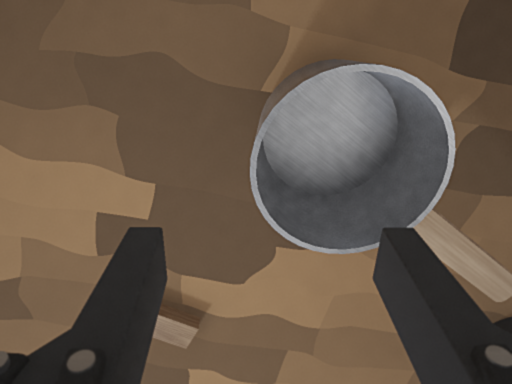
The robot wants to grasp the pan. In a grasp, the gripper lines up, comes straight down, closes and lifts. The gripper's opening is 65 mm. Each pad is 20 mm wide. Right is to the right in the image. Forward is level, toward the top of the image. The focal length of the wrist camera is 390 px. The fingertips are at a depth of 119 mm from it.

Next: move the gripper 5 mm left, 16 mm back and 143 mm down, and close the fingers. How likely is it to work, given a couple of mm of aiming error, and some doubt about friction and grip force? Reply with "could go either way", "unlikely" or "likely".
likely

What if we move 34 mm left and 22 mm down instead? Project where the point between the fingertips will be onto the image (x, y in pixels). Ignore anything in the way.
[171, 220]

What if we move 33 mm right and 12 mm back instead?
[375, 283]

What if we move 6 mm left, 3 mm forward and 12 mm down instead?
[250, 225]

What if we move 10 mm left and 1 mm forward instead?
[240, 253]

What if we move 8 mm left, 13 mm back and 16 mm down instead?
[246, 259]

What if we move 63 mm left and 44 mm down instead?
[108, 192]

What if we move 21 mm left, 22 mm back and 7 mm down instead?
[208, 295]

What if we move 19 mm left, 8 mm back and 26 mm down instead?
[214, 231]
